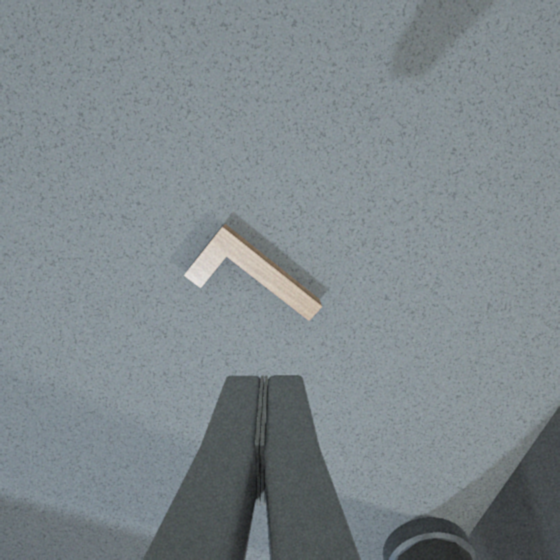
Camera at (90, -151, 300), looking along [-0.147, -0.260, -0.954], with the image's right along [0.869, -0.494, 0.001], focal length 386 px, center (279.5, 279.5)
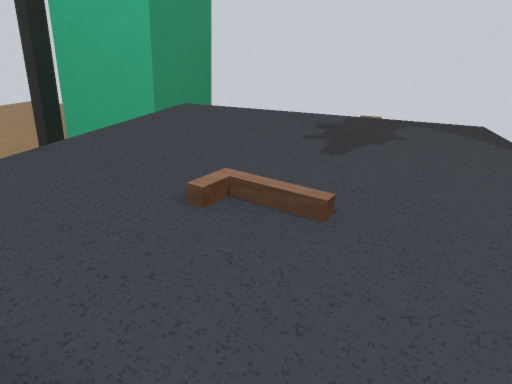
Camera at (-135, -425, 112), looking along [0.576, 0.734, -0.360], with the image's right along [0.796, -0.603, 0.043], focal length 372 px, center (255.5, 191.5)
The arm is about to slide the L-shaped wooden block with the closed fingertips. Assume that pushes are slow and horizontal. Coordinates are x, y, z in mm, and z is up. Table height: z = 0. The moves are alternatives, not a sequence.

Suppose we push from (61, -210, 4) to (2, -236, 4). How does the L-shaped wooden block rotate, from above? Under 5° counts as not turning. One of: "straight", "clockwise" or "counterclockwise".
clockwise

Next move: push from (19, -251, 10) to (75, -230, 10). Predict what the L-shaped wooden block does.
It slides, and turns counterclockwise by about 40° (seen from above).

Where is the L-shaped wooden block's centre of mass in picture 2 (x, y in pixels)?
(255, 191)

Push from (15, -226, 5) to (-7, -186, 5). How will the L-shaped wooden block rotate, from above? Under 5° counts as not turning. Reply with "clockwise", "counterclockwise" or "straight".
clockwise

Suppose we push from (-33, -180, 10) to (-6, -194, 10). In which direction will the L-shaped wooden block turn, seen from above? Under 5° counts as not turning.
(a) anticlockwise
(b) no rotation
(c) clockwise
b

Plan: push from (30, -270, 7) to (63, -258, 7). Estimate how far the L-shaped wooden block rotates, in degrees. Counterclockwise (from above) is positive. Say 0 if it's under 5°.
21

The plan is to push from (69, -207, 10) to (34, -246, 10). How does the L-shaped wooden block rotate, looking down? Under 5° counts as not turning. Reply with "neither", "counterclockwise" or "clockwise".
clockwise

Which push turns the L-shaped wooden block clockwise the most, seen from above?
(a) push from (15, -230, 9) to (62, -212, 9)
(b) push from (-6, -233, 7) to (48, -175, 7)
(b)

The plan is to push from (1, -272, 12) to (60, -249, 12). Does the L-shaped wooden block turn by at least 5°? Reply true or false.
true

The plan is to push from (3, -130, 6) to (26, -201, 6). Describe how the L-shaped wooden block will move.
It slides along with almost no turn.

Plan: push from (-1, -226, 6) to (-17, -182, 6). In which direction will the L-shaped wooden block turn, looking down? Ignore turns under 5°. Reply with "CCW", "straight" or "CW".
CW

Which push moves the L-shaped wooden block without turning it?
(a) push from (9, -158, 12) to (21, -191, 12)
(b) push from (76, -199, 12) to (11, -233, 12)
(a)

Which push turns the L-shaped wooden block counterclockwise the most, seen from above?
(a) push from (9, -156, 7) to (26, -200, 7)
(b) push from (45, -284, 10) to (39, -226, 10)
(b)
